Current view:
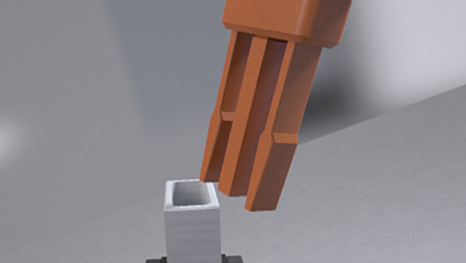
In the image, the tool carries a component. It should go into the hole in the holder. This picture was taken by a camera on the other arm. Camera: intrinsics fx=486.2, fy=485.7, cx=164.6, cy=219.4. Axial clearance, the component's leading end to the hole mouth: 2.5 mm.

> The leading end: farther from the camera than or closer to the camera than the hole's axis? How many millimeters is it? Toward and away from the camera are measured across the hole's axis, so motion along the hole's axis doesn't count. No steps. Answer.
11.3 mm closer
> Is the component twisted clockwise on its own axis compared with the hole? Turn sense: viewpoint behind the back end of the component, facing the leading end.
no
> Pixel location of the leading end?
(235, 194)
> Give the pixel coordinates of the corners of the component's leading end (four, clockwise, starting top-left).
(198, 179), (223, 179), (276, 210), (249, 211)
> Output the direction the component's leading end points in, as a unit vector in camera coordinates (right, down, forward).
[-0.18, 0.91, 0.37]
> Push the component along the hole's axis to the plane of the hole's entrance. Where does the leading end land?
(235, 206)
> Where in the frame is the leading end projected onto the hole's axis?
(189, 181)
